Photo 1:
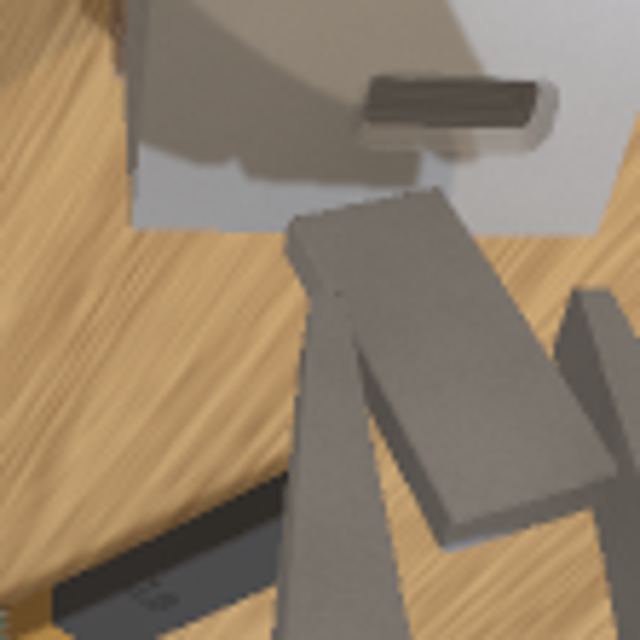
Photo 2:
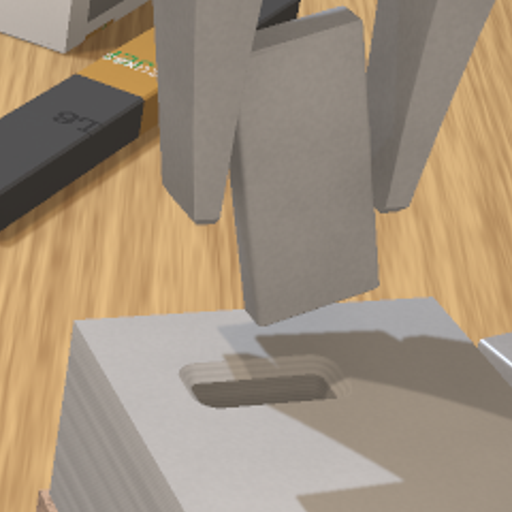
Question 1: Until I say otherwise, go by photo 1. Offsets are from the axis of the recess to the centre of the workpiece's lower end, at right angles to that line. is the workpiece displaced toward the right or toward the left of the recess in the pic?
toward the left
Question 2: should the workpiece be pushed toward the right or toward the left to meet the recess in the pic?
toward the right
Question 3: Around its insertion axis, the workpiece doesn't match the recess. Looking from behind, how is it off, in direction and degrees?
Counter-clockwise by 2.1°
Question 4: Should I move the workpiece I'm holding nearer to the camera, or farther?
I should move it nearer.
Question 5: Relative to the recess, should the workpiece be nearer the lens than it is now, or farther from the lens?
Nearer
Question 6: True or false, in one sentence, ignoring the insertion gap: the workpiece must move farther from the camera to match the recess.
False, it must not move farther from the camera.
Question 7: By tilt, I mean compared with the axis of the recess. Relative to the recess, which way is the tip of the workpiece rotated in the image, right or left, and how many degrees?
Left, 14.1 degrees
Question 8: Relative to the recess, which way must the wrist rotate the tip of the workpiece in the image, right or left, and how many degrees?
Right, 14.1 degrees
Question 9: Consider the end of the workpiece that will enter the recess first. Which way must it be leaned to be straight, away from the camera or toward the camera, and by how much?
Away from the camera, 6.8°
